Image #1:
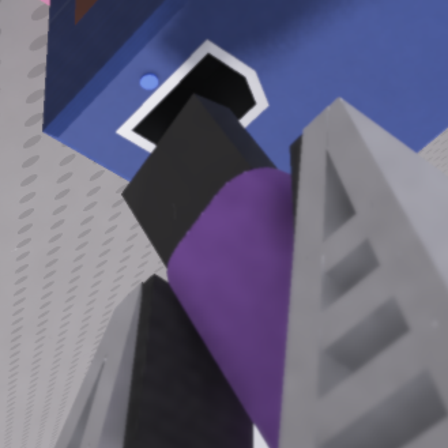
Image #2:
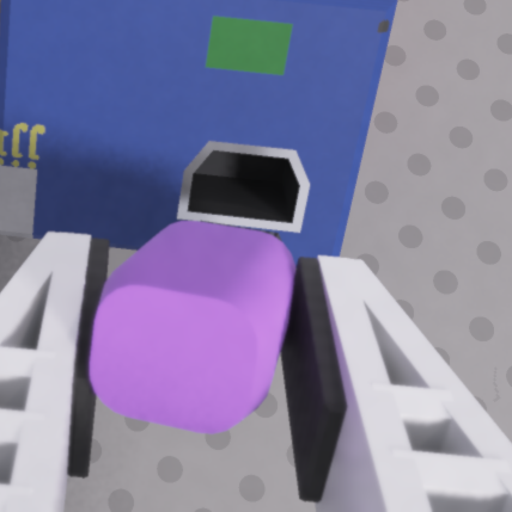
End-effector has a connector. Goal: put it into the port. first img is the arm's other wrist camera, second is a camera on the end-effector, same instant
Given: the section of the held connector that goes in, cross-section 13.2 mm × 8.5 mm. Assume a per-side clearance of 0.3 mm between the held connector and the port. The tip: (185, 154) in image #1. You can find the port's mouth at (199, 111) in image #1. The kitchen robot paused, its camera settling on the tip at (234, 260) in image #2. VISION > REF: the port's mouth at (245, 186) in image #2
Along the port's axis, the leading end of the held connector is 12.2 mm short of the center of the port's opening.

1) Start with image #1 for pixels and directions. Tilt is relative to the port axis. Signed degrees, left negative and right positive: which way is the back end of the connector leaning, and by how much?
+21°

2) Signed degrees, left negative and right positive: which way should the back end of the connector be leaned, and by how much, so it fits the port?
-21°

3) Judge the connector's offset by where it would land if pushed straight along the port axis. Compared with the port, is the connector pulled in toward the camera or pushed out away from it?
Pulled in

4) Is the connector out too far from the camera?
No
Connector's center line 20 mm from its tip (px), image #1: (279, 284)
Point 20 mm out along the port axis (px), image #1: (214, 234)
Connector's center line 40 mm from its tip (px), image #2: (171, 358)
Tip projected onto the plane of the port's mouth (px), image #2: (228, 215)
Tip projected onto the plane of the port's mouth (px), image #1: (178, 84)
